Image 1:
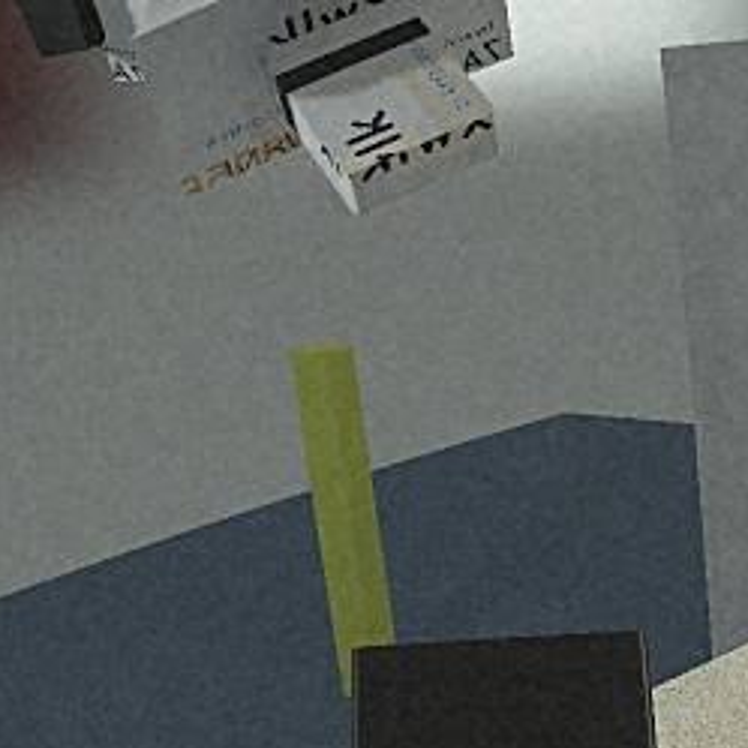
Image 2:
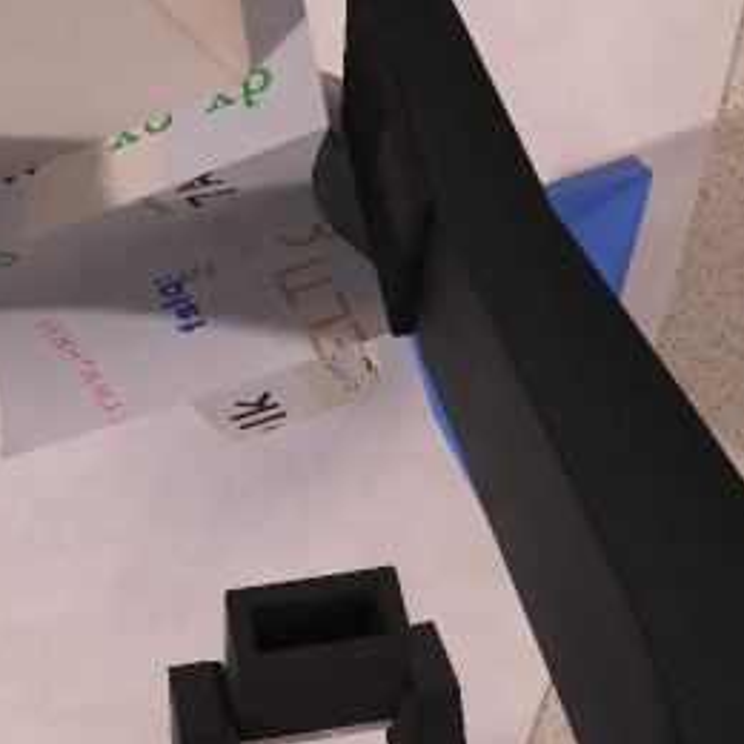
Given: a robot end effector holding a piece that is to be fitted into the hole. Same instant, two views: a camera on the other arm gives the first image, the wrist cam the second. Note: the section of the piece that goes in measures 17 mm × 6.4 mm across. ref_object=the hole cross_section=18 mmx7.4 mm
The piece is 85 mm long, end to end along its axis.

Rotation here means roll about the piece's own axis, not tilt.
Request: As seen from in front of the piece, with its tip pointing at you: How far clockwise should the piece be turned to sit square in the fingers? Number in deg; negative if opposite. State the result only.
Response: 1
